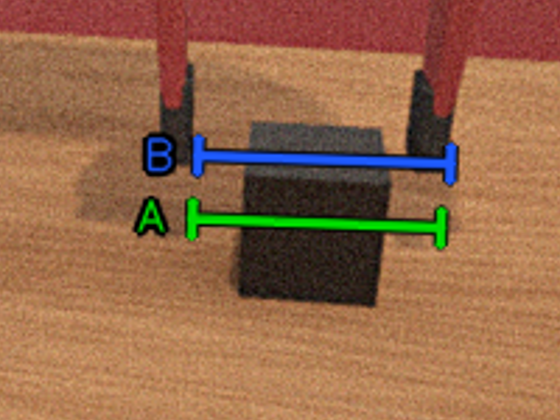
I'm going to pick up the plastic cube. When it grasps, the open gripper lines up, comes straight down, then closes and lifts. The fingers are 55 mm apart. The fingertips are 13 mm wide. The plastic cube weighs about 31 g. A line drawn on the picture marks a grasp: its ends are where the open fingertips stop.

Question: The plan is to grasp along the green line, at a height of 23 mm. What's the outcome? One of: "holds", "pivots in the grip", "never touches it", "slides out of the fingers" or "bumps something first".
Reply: holds
